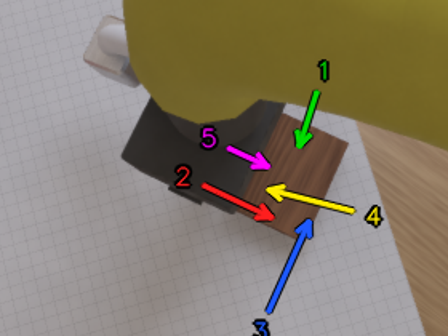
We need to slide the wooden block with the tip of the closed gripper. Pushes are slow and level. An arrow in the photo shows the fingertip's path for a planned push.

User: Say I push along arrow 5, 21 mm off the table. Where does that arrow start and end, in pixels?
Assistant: From (229, 148) to (267, 166)

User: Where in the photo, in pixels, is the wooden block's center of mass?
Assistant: (289, 177)

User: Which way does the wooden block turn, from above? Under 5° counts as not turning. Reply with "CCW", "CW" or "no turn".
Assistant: no turn
